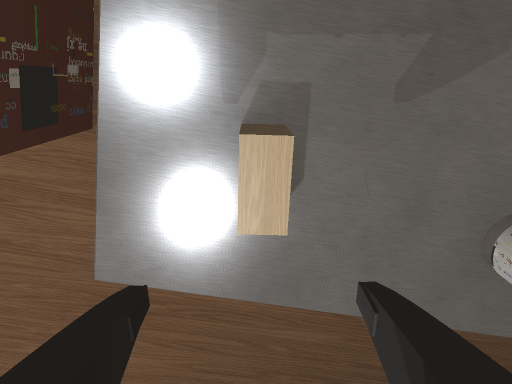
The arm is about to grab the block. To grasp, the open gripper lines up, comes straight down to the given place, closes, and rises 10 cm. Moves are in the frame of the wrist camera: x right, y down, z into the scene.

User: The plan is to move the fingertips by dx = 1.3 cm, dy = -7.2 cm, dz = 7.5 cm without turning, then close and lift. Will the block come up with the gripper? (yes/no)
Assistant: no

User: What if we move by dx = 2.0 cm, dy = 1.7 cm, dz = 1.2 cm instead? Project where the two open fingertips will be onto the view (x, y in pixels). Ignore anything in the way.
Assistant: [194, 320] and [387, 316]

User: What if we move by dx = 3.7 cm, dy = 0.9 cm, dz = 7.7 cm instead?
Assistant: [233, 273] and [373, 271]

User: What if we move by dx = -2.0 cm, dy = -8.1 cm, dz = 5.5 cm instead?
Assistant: [146, 147] and [300, 145]

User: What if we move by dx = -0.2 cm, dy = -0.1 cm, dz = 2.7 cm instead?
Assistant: [160, 277] and [337, 274]
